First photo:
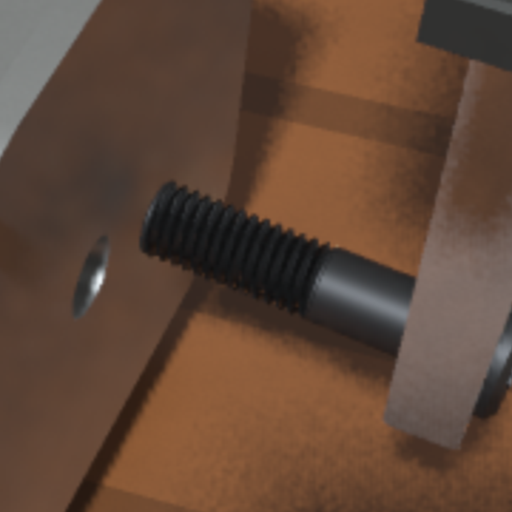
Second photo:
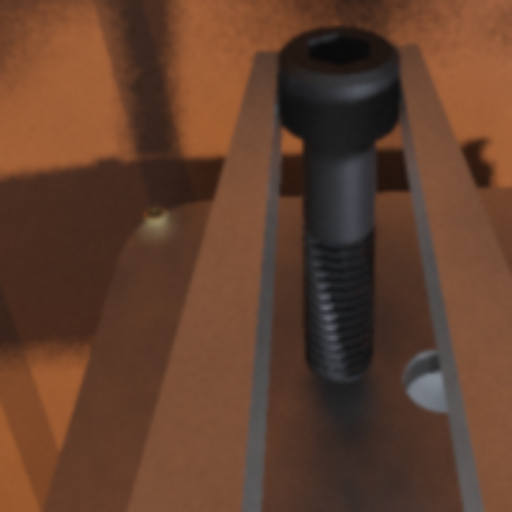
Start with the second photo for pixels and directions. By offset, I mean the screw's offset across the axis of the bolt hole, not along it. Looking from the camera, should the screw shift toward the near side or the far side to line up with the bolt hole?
Near side
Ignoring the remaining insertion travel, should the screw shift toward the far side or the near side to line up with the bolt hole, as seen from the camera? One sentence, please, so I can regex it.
It should shift toward the near side.
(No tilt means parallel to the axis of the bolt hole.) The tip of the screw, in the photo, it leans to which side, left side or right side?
left
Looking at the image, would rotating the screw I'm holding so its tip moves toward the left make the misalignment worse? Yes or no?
Yes
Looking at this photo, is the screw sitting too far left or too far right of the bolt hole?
It's sitting too far left.
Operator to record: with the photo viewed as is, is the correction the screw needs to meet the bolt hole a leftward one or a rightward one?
Rightward
